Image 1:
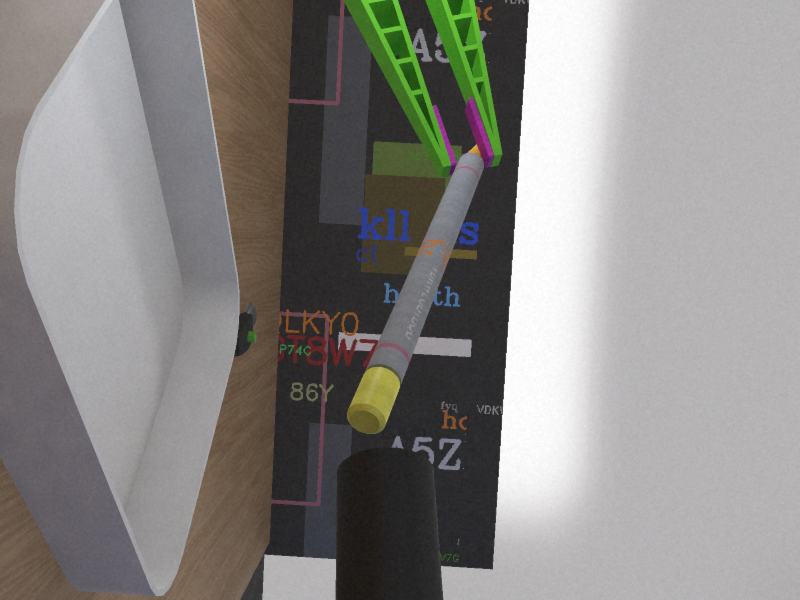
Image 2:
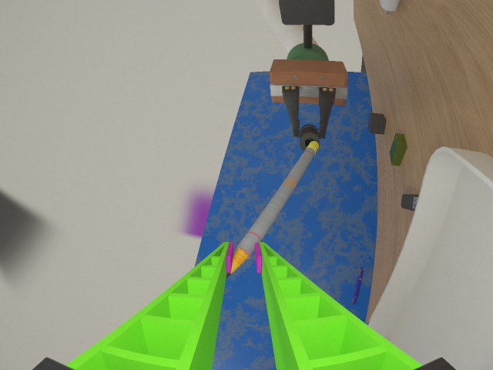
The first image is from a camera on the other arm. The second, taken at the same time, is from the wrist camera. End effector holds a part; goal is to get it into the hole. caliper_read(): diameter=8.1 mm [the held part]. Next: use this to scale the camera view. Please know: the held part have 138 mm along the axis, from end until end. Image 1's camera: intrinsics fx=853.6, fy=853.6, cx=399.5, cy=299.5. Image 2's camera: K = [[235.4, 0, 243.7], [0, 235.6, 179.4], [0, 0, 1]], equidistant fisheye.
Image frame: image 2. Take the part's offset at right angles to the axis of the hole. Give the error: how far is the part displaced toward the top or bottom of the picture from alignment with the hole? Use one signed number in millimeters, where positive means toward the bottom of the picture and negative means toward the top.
-1.0 mm
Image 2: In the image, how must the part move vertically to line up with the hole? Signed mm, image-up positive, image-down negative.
-1.0 mm
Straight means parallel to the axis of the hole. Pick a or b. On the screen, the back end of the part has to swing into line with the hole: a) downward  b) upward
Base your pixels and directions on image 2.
b
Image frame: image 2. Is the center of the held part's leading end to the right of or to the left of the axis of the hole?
Right
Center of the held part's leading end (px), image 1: (364, 422)
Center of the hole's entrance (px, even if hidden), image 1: (385, 473)
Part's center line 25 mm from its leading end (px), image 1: (395, 347)
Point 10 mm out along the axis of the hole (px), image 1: (383, 428)
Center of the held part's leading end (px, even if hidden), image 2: (314, 144)
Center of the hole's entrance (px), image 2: (309, 142)
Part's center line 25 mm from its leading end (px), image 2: (306, 158)
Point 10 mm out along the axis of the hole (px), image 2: (310, 145)
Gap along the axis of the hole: 11.2 mm
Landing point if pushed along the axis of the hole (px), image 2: (314, 142)
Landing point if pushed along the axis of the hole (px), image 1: (365, 471)
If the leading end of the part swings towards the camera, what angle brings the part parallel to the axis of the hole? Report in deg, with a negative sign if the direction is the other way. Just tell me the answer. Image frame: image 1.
-14
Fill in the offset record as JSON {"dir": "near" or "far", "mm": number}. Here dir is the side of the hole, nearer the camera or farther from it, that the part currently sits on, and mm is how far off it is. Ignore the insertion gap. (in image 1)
{"dir": "near", "mm": 0.8}
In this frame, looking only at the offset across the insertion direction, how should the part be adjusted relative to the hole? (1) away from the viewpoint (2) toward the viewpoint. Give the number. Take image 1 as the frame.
1
